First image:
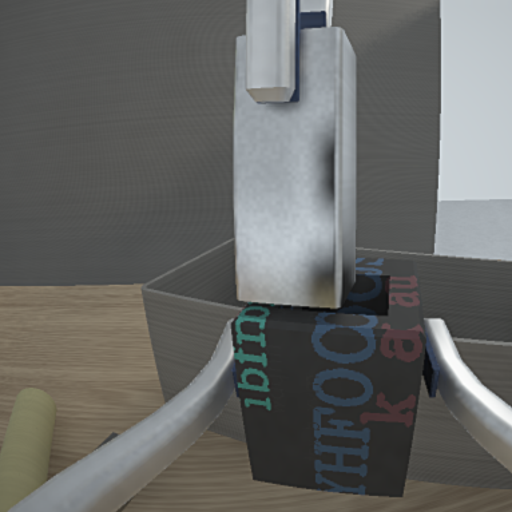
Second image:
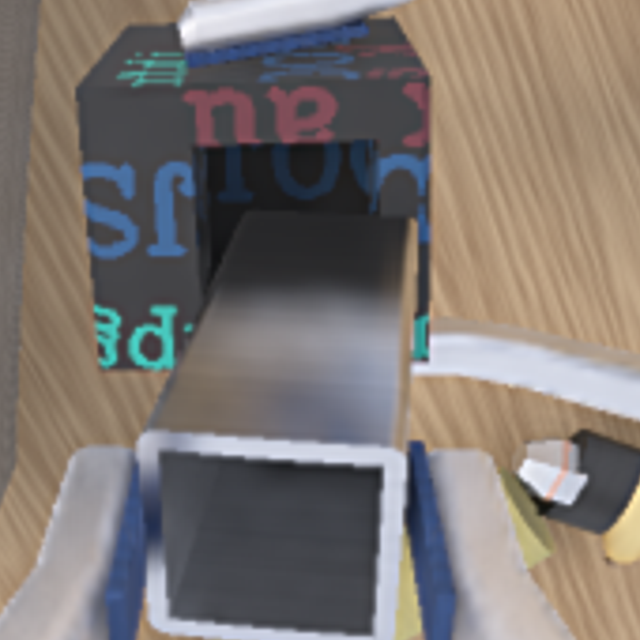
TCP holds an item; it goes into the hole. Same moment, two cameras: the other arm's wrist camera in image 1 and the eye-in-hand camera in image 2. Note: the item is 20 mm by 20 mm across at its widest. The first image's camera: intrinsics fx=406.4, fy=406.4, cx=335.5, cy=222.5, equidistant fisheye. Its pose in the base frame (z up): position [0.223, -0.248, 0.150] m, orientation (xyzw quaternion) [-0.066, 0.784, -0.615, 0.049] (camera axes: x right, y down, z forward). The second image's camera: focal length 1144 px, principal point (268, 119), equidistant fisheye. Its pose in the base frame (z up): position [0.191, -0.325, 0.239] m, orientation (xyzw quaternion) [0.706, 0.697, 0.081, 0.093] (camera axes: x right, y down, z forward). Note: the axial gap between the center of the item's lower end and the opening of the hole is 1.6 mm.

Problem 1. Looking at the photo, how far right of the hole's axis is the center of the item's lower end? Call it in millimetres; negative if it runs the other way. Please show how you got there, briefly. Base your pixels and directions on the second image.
Leading end at (328, 294), hole at (287, 231)
Gap along the axis ≈ 1.6 mm
Pushed straight in, it lands at (327, 289)
Its miss has a component of 37.2 px right
Scale that way ≈ 8.71 px/mm
Offset = 37.2 / 8.71 = 4.3 mm
So: 4.3

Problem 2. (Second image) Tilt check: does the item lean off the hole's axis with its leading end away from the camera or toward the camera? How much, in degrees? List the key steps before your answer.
Leading end at (328, 294)
30 mm back along its center line: (298, 428)
If it were straight, that would be at (339, 421)
The difference has a component of 5.7 px away from the camera
At about 9.52 px/mm, that's 5.7 / 9.52 = 0.6 mm
Its back end leans asin(0.6 / 30) = 1° that way, so its leading end points toward the camera
So: toward, 1°

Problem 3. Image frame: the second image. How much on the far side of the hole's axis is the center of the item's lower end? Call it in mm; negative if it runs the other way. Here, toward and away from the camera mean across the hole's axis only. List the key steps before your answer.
The second image: leading end at (328, 294), hole at (287, 231)
The first image: leading end at (300, 289), hole at (339, 290)
Let g be the gap along the axis, d the offset away from the second image's camera, and s the offset to the right in the second image
s ≈ 4.3 mm
In the second image it looks 7.3 mm out along the axis: 0.33 g + 0.94 d - 0.05 s = 7.3
In the first image it looks 0.1 mm out along the axis: 0.92 g + 0.04 d - 0.4 s = 0.1
Solving: g = 1.7 mm, d = 7.4 mm
So: 7.4

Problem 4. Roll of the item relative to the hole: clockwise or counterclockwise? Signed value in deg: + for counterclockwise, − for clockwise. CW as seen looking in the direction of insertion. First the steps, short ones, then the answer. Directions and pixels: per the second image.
Across its leading end, its midline runs from (242, 290) to (415, 299)
Matched to the hole, that would run from (242, 293) to (415, 296)
So it's rolled about 2° clockwise
So: -2

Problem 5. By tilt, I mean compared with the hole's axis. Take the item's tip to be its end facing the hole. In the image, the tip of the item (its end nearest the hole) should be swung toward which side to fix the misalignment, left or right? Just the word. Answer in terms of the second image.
left

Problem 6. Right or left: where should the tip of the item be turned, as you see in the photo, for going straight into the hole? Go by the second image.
left
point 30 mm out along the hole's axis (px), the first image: (340, 145)
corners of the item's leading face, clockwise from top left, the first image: (234, 300), (269, 275), (356, 279), (341, 308)
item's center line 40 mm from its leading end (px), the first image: (299, 87)
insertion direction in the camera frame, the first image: [-0.01, 0.97, 0.24]
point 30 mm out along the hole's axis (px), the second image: (287, 343)
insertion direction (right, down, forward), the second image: [0.02, -0.24, 0.97]
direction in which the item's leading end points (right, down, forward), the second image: [0.14, -0.26, 0.95]
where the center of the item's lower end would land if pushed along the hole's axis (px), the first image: (300, 296)

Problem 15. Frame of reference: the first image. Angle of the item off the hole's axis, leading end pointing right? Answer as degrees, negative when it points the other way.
0

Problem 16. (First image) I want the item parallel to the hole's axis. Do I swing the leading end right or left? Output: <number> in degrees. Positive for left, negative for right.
0
